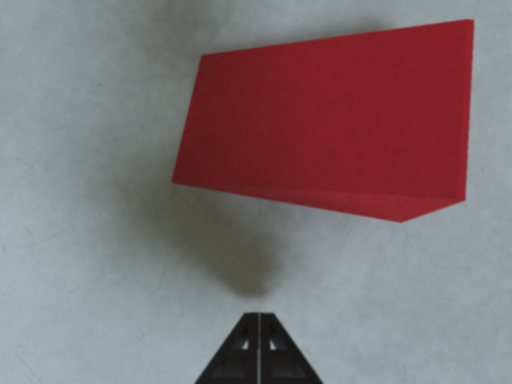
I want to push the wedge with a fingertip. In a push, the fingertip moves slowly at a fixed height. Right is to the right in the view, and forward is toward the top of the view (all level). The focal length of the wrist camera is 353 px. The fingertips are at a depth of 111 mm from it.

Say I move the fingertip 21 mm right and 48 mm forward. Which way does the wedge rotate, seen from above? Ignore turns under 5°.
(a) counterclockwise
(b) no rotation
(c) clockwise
b

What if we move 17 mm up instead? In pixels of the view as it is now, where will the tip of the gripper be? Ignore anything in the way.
(259, 328)
